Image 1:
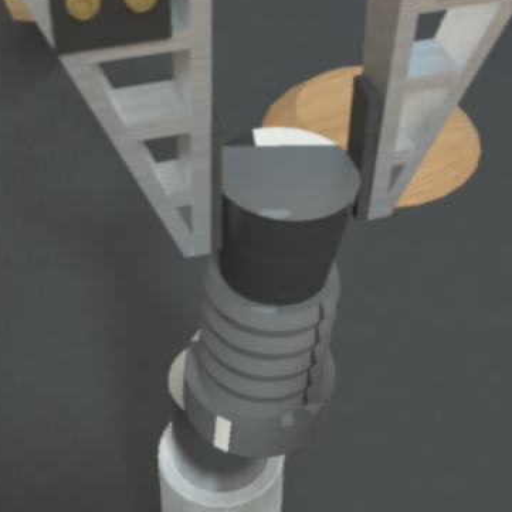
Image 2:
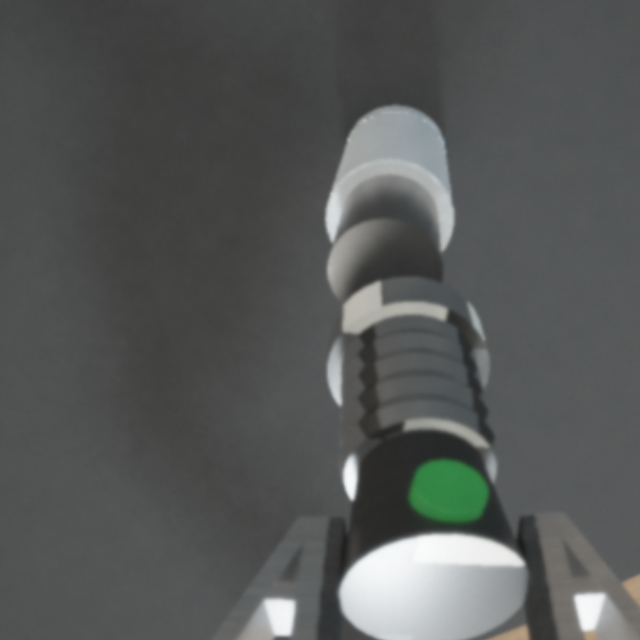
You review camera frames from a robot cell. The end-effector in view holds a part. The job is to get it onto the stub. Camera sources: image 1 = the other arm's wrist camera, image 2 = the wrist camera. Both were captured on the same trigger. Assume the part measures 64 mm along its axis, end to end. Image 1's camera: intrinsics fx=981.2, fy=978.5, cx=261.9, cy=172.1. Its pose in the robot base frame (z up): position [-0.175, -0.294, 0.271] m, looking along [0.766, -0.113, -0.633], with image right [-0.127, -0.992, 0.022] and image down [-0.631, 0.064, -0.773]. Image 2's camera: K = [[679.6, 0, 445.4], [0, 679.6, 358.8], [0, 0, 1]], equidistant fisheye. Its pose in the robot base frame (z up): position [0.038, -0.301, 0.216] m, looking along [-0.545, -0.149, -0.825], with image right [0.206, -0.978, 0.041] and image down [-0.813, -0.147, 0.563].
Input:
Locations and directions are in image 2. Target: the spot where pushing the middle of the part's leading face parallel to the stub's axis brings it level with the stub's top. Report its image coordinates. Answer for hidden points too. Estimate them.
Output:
(406, 325)

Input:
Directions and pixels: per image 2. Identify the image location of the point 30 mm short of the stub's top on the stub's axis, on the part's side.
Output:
(379, 350)

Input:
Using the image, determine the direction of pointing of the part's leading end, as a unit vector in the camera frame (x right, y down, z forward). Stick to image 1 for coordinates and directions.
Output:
[-0.09, 0.78, 0.62]

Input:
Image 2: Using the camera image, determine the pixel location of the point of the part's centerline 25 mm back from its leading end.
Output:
(414, 419)

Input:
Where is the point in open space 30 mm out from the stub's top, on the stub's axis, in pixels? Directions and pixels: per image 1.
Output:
(220, 289)

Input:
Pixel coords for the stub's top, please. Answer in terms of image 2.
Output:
(385, 272)

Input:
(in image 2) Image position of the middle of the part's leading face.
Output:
(406, 344)

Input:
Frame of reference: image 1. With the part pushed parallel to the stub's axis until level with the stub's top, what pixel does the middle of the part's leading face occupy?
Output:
(255, 417)

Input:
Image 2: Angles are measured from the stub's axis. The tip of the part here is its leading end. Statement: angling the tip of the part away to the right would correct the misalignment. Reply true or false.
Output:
true

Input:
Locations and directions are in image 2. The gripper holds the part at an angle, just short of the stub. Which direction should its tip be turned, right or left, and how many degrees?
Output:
Right, 4.0 degrees

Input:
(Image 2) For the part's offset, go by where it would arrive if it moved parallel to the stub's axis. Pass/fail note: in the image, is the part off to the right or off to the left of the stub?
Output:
Off to the right

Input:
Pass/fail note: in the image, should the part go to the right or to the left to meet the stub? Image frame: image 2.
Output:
To the left

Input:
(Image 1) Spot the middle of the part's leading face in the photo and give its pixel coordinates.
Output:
(255, 396)

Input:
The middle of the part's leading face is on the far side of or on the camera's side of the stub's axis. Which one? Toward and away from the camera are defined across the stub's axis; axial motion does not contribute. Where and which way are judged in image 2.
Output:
Far side

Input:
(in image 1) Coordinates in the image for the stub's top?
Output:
(220, 378)

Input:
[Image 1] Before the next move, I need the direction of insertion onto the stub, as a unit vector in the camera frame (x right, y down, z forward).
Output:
[-0.02, 0.77, 0.63]

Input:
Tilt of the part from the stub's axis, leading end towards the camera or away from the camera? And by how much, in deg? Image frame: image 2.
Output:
0.3 deg towards

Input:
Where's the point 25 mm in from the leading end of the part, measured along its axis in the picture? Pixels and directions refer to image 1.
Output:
(266, 319)

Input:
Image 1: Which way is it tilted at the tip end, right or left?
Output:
left

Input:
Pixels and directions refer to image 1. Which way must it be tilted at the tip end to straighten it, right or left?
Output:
right
